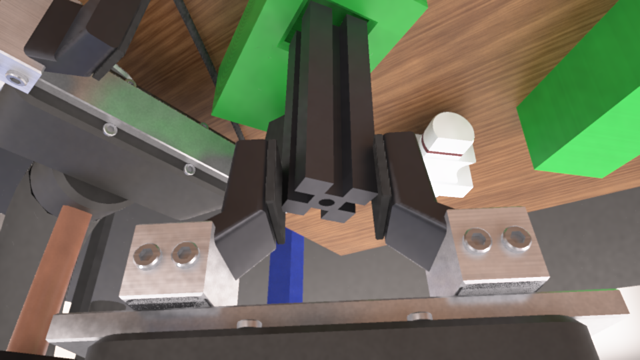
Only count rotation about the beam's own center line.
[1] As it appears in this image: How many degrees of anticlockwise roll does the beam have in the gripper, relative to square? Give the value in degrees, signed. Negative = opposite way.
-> -26
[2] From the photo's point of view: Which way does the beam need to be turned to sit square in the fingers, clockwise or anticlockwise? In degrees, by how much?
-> 26° anticlockwise
